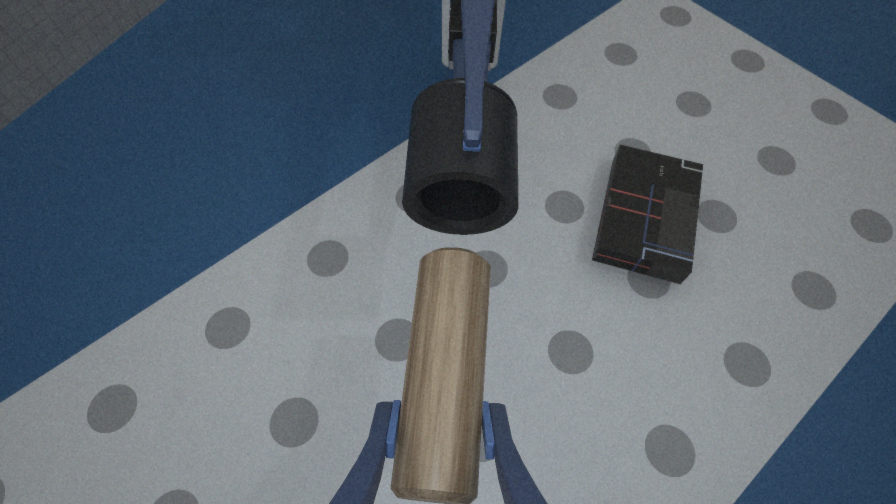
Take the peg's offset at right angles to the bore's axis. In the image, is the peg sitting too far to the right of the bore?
No
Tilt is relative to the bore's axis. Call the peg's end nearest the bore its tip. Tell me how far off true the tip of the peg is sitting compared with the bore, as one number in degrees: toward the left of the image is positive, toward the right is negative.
-2°
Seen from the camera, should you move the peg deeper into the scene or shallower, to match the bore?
Shallower
